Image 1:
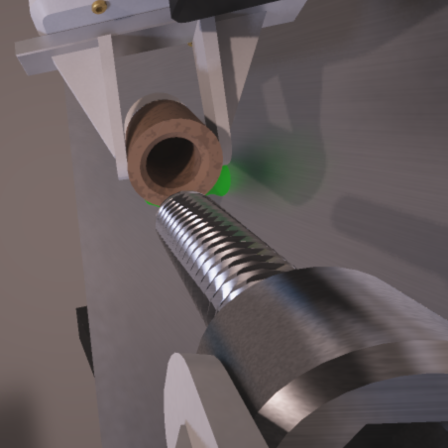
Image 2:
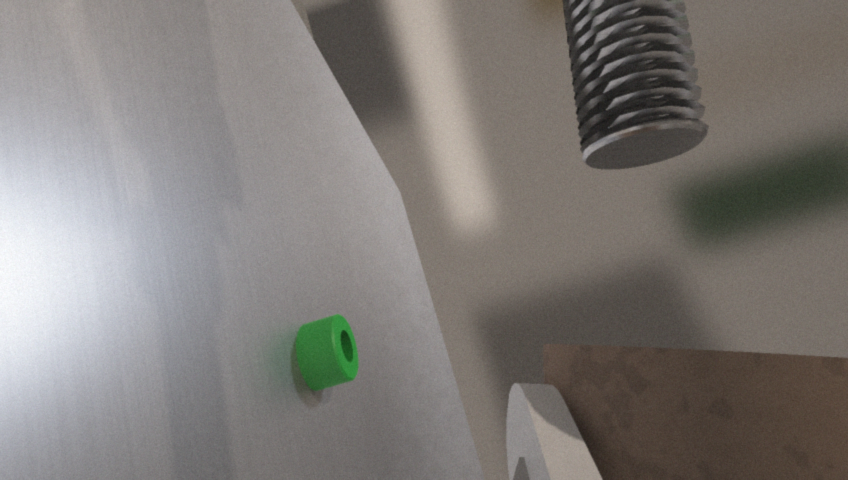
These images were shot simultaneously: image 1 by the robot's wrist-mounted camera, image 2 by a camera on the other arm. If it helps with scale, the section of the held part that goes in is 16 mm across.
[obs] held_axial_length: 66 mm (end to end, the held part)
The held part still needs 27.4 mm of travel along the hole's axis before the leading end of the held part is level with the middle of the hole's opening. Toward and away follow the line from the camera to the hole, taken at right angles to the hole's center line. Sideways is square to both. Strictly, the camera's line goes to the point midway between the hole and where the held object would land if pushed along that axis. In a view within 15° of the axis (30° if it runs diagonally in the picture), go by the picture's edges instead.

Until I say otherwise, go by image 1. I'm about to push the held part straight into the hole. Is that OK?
No. Tilt the held part's tail end 8 degrees to the left and 5 degrees further from the camera, pivoting on its tip. Move the held part 2.6 mm to the right and 4.8 mm nearer to the camera. Then guide it straight in.
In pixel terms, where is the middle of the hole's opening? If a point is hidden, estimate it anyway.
[174, 165]
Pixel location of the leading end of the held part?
[185, 219]
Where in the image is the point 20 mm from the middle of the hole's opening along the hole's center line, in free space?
[184, 188]
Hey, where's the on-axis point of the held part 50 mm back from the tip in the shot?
[294, 350]
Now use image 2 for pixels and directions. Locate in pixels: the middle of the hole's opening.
[683, 352]
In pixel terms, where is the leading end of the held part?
[640, 151]
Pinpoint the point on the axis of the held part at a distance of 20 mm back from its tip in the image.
[622, 26]
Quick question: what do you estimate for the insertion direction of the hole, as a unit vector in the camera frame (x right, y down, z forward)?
[-0.06, 0.96, -0.28]
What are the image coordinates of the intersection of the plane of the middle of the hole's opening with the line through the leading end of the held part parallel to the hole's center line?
[664, 352]
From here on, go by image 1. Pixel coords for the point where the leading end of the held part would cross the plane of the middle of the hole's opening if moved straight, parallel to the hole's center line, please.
[171, 181]
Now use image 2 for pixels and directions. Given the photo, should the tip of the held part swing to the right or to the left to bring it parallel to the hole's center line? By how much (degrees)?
Left, 1 degree
